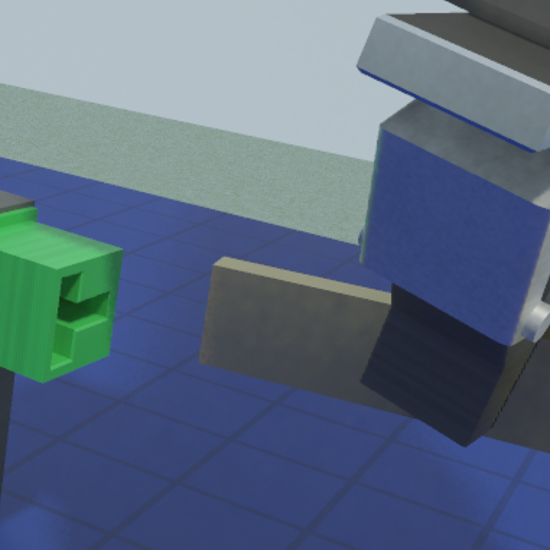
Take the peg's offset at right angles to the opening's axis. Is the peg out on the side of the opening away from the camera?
No
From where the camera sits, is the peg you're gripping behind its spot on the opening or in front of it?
In front
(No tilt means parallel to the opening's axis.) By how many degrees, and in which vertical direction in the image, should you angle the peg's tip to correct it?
5° up
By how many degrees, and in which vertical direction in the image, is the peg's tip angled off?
5° down
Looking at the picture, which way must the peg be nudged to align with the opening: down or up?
Down
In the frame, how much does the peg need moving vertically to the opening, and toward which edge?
9.3 mm, toward the bottom edge
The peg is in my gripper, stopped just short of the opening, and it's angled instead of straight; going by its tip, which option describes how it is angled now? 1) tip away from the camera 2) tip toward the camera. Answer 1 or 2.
2
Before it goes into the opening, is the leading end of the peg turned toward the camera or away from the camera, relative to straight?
toward
